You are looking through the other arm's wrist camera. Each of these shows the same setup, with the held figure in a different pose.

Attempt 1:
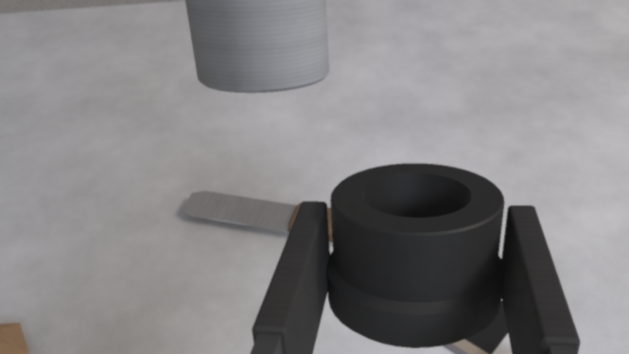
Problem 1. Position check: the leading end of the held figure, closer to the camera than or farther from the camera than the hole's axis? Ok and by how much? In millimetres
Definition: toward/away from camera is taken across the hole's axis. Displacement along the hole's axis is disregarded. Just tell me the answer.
Closer, 8 mm
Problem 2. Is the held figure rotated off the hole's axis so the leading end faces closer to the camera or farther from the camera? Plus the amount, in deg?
0 deg
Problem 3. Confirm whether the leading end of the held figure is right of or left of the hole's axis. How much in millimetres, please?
Left, 25 mm
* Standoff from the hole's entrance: 24 mm

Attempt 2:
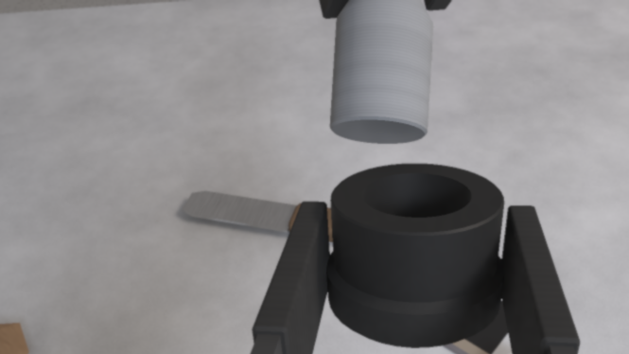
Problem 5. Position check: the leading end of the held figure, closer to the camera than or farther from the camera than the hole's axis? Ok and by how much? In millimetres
Farther, 16 mm
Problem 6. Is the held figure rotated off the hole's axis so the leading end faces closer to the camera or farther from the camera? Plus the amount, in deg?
Closer, 33 deg
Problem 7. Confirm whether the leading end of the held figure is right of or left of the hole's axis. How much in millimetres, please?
Left, 8 mm
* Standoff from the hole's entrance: 7 mm

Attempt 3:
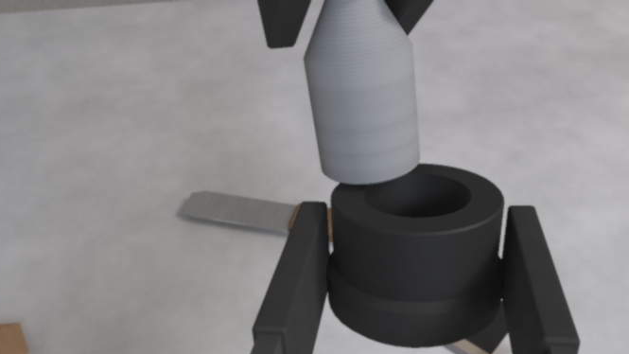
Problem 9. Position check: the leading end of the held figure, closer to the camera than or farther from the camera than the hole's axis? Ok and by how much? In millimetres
Farther, 11 mm
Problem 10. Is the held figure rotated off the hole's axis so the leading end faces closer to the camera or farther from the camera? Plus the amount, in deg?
Farther, 2 deg
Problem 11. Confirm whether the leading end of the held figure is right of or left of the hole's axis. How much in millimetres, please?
Left, 9 mm
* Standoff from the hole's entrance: 2 mm

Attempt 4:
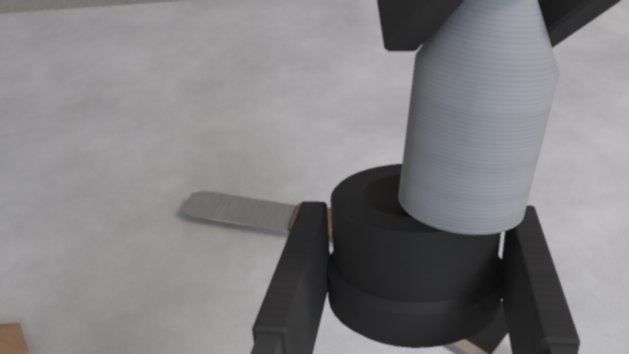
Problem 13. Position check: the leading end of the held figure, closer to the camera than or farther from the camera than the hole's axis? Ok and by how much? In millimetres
Closer, 16 mm
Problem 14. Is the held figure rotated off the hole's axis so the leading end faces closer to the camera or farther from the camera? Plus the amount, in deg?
Farther, 1 deg
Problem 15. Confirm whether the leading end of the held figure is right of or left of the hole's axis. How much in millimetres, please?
Right, 8 mm
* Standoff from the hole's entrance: 5 mm

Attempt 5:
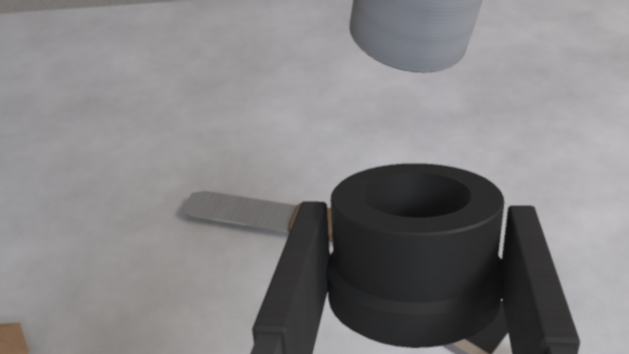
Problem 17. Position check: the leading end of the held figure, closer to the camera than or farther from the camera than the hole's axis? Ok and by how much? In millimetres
Farther, 3 mm
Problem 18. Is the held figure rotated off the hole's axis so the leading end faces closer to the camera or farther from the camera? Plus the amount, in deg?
Farther, 21 deg
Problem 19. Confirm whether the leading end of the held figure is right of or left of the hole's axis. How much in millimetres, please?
Left, 2 mm
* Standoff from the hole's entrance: 27 mm

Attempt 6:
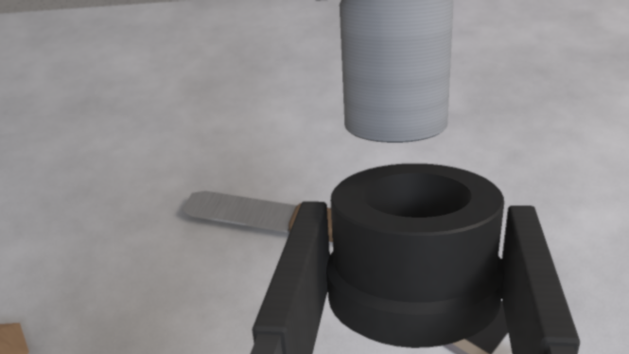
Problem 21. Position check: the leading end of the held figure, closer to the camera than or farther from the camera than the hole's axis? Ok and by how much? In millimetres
Farther, 11 mm
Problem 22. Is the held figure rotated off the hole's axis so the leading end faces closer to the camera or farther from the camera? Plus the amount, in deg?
Farther, 1 deg
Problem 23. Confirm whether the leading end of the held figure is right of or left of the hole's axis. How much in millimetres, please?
Left, 4 mm
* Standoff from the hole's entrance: 10 mm

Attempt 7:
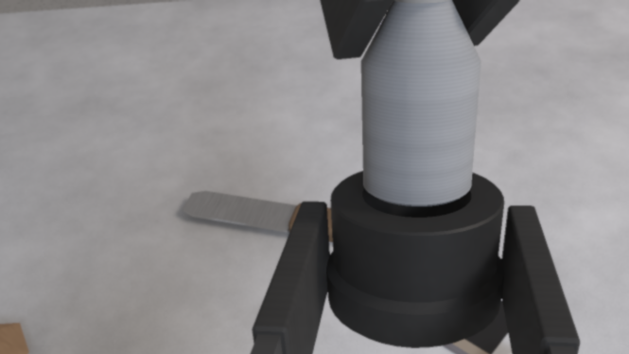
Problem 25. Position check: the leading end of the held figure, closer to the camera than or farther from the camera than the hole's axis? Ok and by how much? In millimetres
0 mm
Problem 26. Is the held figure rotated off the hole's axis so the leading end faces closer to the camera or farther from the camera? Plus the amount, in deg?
0 deg
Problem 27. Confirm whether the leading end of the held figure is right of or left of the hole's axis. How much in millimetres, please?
0 mm
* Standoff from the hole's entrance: 2 mm

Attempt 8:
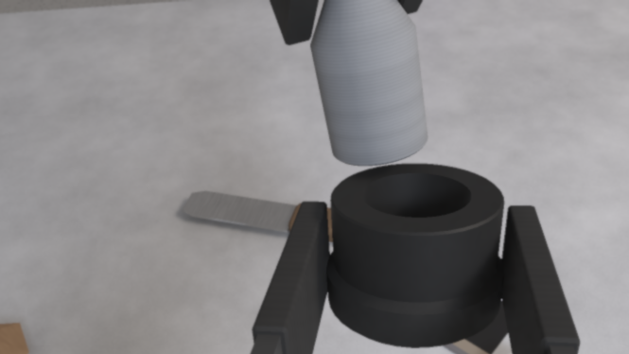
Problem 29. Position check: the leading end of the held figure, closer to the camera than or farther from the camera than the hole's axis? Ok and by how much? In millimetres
Farther, 16 mm
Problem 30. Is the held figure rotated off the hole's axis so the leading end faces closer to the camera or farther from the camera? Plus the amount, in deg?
Farther, 4 deg
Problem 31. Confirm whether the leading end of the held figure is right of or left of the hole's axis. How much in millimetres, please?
Left, 7 mm
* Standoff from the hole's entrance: 4 mm
